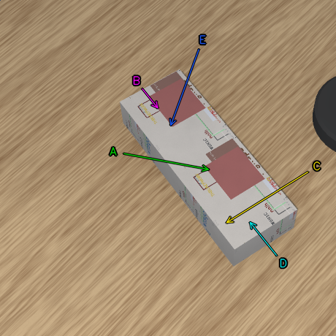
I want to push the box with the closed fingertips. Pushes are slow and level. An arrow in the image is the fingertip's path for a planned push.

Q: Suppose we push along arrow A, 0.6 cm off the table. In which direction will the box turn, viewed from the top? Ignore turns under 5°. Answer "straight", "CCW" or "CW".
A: CW
